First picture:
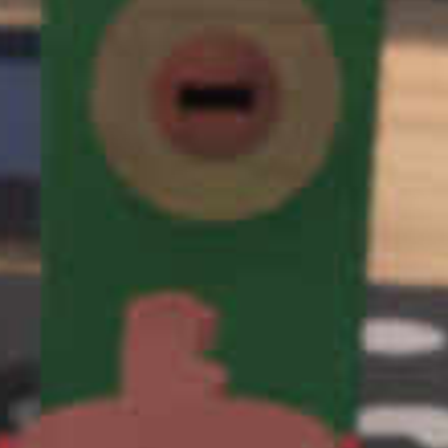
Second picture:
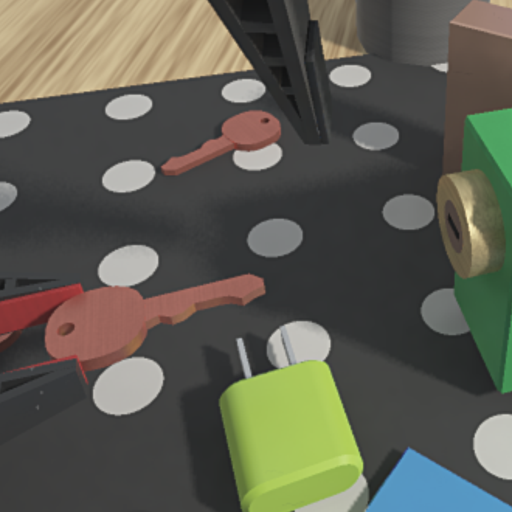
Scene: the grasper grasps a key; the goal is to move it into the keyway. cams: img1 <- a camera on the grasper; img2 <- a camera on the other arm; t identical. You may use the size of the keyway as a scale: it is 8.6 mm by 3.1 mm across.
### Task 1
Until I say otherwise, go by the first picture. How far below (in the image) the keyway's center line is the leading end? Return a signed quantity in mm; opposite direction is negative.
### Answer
10.5
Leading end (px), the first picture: (175, 308)
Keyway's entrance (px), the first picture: (216, 97)
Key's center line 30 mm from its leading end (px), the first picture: (175, 426)
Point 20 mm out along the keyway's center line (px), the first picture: (218, 129)
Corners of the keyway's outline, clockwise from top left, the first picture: (177, 82), (256, 84), (254, 113), (176, 110)
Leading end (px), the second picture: (264, 285)
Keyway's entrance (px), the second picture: (453, 226)
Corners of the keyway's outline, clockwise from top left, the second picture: (448, 211), (459, 233), (458, 241), (447, 220)
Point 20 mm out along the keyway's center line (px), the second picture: (379, 242)
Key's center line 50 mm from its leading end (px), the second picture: (53, 338)
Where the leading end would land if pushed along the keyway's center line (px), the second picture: (447, 246)
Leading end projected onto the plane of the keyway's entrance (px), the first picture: (179, 193)
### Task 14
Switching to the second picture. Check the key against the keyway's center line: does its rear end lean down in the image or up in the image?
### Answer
Down
